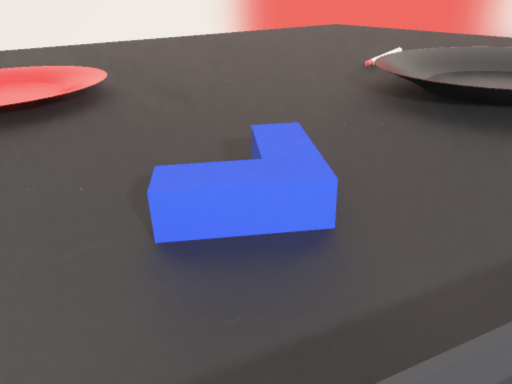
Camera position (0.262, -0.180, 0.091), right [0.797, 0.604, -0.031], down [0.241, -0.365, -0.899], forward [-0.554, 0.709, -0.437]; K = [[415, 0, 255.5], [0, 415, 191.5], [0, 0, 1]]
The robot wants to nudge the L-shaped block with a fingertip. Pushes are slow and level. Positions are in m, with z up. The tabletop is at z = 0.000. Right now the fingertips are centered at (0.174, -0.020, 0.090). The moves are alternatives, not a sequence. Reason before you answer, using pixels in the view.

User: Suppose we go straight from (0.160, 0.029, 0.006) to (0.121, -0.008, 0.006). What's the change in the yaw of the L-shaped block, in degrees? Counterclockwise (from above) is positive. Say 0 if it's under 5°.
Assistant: Center of mass: (261, 179)
Path: (338, 151) to (246, 157)
Looking along the push, its line passes 0.044 m right of the center of mass.
Pushing on the right turns it counterclockwise.
Answer: 39

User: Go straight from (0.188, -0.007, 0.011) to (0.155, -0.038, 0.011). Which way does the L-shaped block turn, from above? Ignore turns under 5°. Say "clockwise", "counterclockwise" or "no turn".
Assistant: Center of mass: (261, 179)
Path: (357, 173) to (261, 180)
The line of the push goes through the center of mass.
That leaves almost no lever to turn it.
Answer: no turn
